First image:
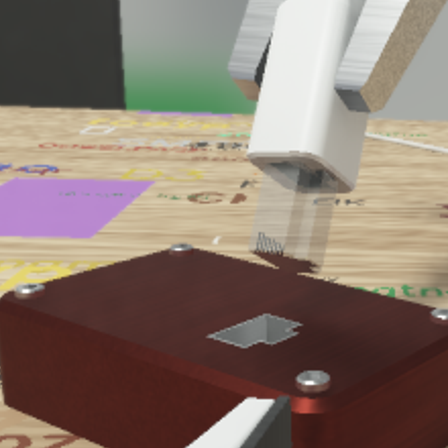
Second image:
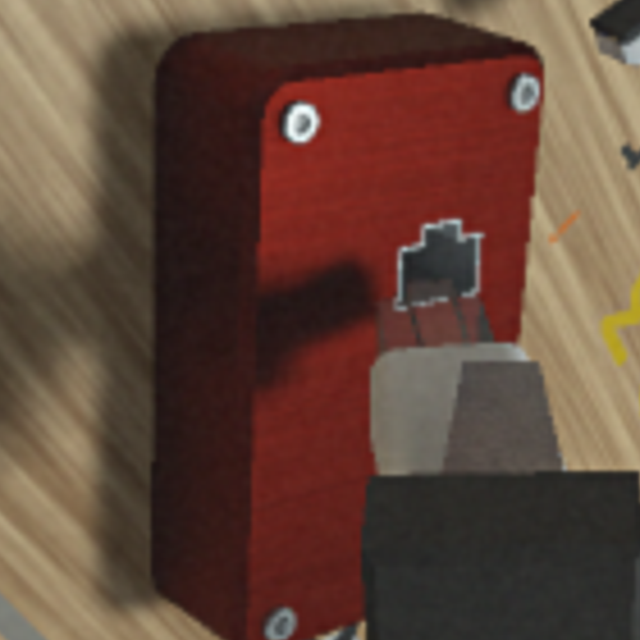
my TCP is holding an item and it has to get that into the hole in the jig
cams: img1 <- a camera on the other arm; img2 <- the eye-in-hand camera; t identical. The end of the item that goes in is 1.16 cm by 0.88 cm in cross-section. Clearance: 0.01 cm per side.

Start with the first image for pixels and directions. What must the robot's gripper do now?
Tilt the item's tail end 11.6 deg left and 30.9 deg toward the camera, pivoting on its leading end. Turn it 8.0 deg clockwise, as seen from its tail end. Move the item 4.6 mm left and 7.7 mm toward the camera. Then push it straight in.
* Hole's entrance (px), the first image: (255, 330)
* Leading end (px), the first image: (284, 262)
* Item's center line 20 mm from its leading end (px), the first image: (307, 147)
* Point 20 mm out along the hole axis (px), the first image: (253, 203)
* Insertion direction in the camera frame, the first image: [-0.05, 0.96, 0.29]
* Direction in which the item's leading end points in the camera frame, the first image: [-0.13, 0.95, -0.27]
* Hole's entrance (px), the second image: (438, 271)
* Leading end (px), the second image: (427, 321)
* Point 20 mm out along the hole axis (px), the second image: (556, 323)
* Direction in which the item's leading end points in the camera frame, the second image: [-0.17, -0.61, 0.78]
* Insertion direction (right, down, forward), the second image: [-0.67, -0.37, 0.65]
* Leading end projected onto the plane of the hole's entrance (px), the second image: (379, 299)
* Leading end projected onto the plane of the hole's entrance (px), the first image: (285, 312)

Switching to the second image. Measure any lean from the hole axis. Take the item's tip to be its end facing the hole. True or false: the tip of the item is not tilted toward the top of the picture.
False

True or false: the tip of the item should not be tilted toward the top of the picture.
True
